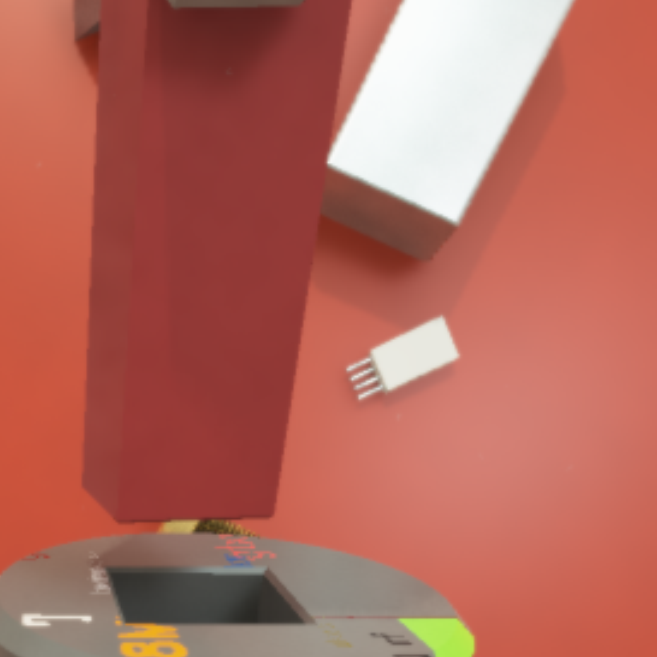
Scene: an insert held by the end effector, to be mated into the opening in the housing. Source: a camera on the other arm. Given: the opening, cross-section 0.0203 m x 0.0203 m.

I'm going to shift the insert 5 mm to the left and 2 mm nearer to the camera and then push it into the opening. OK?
Not yet. That move goes the wrong way. Twist the insert 8° clockwise, as seen from its rear end. Move the insert 5 mm to the right and 2 mm nearer to the camera. Then guide it straight in.

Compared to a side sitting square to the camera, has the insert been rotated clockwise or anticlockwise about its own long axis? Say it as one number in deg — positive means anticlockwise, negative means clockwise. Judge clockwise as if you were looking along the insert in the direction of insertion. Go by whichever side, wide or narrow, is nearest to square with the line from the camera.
19
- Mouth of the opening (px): (201, 592)
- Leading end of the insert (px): (171, 503)
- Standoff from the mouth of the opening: 10 mm
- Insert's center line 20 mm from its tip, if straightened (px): (188, 311)
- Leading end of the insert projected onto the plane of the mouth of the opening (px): (163, 585)
